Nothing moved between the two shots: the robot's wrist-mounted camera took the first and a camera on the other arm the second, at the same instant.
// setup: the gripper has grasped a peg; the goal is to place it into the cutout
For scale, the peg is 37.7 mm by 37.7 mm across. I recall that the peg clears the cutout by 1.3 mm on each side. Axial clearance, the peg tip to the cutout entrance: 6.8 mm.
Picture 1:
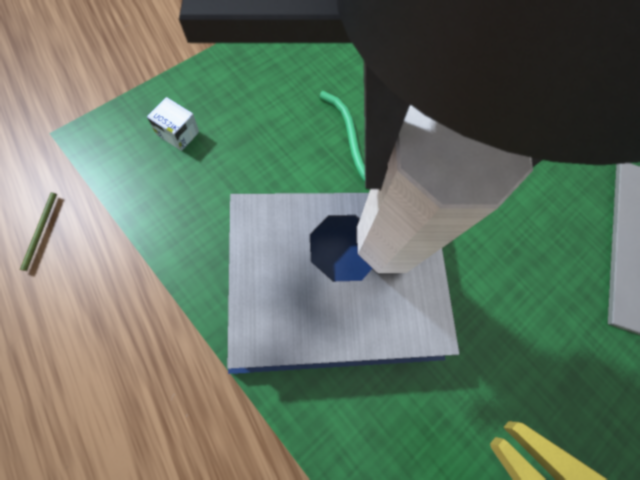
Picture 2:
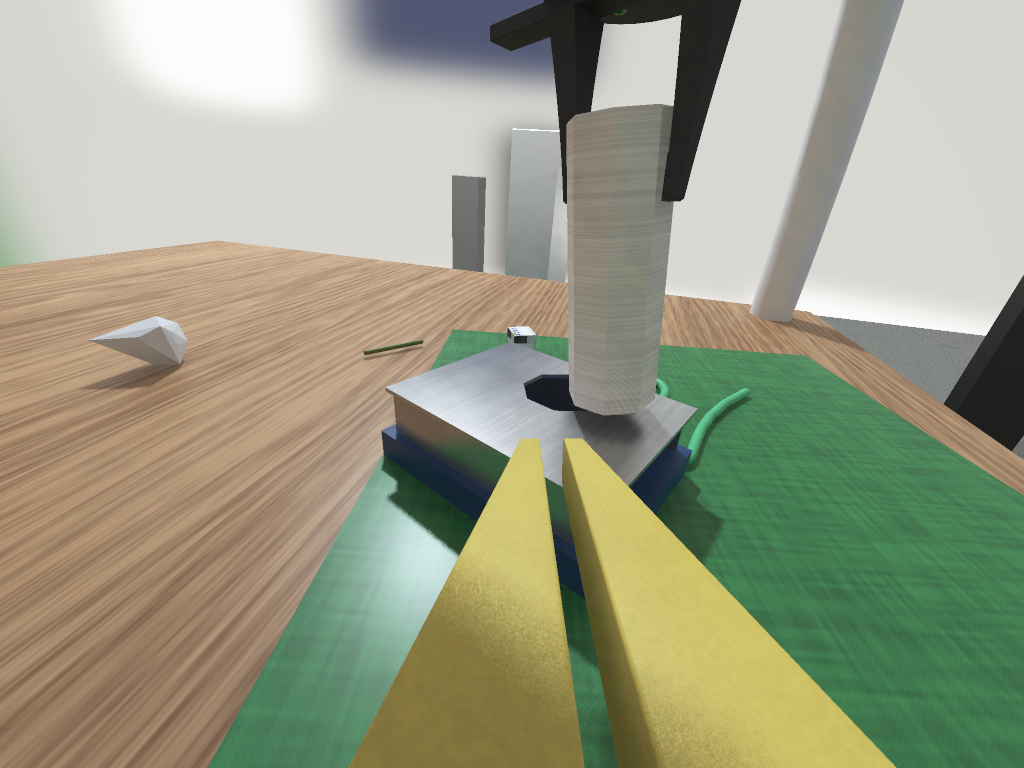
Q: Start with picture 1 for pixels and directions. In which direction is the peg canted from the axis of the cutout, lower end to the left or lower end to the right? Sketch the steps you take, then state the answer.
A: Lower end at (390, 240)
50 mm back along its center line: (410, 213)
If it were straight, that would be at (421, 206)
The difference has a component of 11.3 px to the left
At about 2.17 px/mm, that's 11.3 / 2.17 = 5.2 mm
Its top leans asin(5.2 / 50) = 6° that way, so its lower end points to the right
Answer: Right

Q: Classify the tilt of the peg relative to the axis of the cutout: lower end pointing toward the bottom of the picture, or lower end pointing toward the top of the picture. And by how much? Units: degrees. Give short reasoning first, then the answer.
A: Lower end at (390, 240)
50 mm back along its center line: (410, 213)
If it were straight, that would be at (421, 206)
The difference has a component of 8.0 px toward the bottom of the picture
At about 2.08 px/mm, that's 8.0 / 2.08 = 3.8 mm
Its top leans asin(3.8 / 50) = 4° that way, so its lower end points toward the top of the picture
Answer: 4° up

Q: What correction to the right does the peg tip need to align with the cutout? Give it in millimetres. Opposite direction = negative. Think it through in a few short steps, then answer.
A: Lower end at (390, 240), cutout at (344, 247)
Gap along the axis ≈ 6.8 mm
Pushed straight in, it lands at (387, 244)
Its miss has a component of 42.7 px to the right
Scale that way ≈ 1.68 px/mm
Offset = 42.7 / 1.68 = 25.4 mm
Answer: -25.4

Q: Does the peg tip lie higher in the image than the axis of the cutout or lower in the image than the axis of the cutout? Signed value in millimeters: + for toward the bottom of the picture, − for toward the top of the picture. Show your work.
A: Lower end at (390, 240), cutout at (344, 247)
Gap along the axis ≈ 6.8 mm
Pushed straight in, it lands at (387, 244)
Its miss has a component of 4.1 px toward the top of the picture
Scale that way ≈ 1.63 px/mm
Offset = 4.1 / 1.63 = 2.5 mm
Answer: -2.5
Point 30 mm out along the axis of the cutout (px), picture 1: (354, 229)
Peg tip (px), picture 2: (610, 395)
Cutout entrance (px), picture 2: (563, 391)
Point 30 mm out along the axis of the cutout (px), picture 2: (570, 336)
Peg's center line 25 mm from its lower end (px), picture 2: (612, 347)
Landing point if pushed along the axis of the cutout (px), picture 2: (607, 408)
